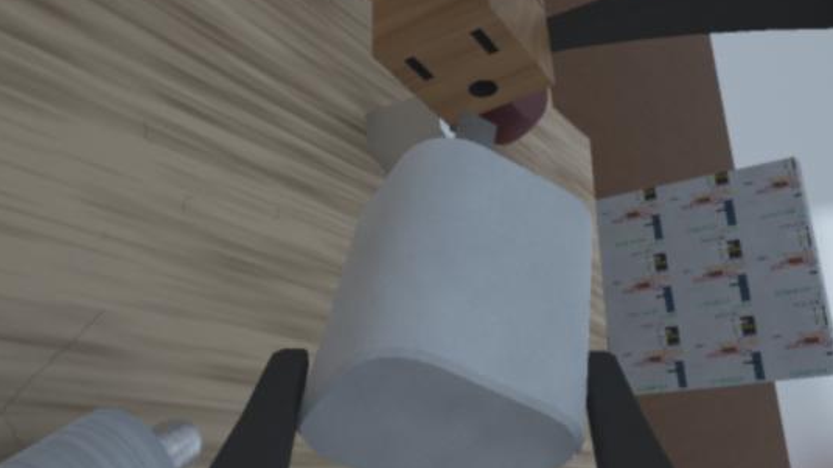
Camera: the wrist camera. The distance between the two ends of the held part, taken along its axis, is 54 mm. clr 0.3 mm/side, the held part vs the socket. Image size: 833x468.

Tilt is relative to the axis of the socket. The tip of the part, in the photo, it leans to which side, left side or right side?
right
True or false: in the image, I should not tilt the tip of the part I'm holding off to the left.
False
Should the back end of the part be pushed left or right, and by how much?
Right, 10°
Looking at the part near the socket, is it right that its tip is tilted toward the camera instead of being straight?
No
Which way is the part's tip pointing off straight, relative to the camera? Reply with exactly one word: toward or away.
away
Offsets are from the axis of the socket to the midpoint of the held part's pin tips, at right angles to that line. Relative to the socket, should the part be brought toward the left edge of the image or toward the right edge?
It should be brought toward the left edge.
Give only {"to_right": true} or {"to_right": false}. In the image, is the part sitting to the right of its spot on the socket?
{"to_right": true}
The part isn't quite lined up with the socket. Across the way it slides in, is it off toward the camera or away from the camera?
away
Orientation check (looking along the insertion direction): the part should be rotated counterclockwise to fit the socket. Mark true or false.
False
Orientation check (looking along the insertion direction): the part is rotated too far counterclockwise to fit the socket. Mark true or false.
True
